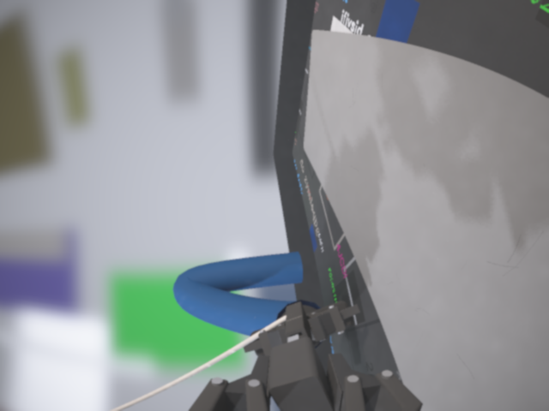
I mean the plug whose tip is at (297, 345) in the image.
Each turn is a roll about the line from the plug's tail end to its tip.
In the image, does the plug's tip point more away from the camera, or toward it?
Away
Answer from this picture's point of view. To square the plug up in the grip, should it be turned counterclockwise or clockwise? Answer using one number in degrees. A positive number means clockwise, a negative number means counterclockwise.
21
